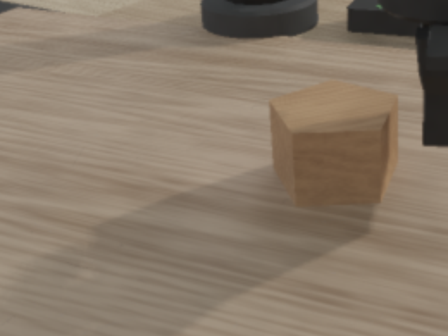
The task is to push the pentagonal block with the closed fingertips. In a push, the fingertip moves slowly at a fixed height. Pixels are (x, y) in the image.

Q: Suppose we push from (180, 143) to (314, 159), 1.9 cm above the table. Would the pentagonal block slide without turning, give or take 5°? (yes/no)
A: no
